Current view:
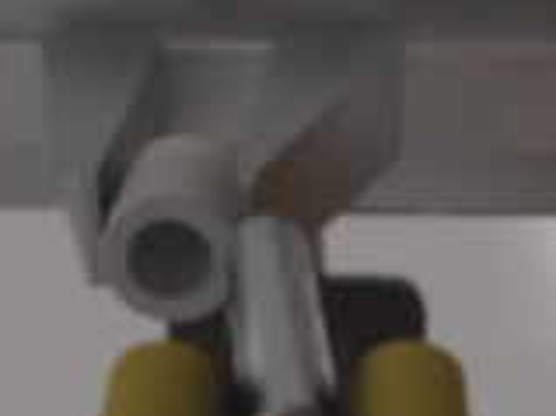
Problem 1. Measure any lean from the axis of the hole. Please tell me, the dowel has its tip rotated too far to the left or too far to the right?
Too far to the left.

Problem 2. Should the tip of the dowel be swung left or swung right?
It should be swung right.

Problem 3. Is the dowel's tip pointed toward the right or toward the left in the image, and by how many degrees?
Toward the left, 6°

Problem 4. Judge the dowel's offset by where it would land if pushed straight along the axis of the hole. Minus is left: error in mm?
12 mm

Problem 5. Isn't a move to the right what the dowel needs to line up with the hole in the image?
No

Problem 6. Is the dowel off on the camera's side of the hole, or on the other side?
the camera's side
